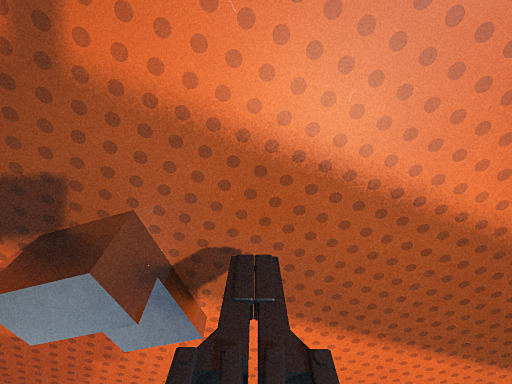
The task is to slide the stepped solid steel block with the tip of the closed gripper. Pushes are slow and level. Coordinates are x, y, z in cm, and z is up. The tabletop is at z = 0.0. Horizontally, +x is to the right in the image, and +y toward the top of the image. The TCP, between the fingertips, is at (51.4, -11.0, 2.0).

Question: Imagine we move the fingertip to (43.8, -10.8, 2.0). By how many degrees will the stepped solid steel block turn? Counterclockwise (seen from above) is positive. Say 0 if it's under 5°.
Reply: 27

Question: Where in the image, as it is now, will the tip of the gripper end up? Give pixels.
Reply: (97, 260)

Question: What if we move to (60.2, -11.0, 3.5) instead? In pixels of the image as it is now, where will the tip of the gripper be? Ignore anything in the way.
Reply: (457, 292)

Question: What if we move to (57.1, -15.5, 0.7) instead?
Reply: (347, 300)

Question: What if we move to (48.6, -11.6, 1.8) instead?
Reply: (199, 269)
